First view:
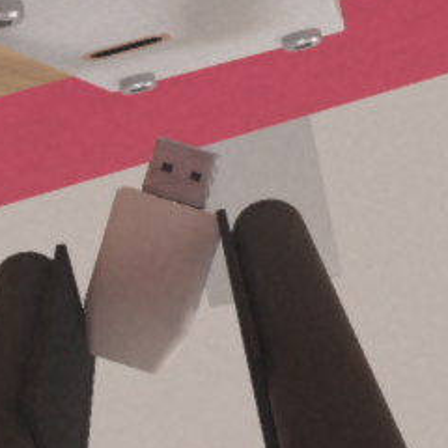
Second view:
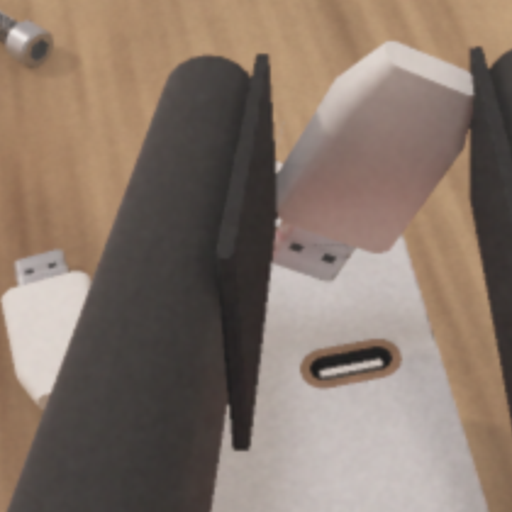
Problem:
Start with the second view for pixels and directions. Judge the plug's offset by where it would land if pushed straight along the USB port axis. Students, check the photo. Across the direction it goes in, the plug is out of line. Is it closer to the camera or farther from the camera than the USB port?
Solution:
Farther
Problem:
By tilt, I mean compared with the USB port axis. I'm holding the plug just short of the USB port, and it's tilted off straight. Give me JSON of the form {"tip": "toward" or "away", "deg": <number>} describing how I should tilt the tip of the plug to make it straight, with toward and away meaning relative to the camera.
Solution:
{"tip": "away", "deg": 4}
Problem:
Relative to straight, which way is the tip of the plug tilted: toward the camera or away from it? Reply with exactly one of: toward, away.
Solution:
toward
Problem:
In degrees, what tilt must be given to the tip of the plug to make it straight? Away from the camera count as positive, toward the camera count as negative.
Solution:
+4°
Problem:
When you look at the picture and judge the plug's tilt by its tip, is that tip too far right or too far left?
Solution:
The tip is too far left.
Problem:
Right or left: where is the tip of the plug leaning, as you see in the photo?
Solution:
left
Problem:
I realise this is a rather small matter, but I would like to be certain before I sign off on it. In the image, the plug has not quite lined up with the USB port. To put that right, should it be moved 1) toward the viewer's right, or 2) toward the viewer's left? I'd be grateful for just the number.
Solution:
1
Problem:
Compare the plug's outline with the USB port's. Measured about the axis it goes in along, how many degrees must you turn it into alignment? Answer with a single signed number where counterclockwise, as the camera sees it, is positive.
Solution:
+11 degrees
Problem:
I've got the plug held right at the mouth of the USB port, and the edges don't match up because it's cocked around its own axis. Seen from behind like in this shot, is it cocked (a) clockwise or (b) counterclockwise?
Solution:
a
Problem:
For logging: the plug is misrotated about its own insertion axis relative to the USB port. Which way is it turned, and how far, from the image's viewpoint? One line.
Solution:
clockwise 11 degrees
